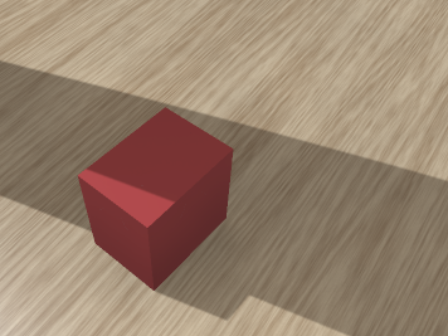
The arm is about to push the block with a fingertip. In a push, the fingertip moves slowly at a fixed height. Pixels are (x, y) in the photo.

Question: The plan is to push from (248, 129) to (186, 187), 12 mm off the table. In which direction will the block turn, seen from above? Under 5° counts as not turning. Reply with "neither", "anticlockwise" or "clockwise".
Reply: neither
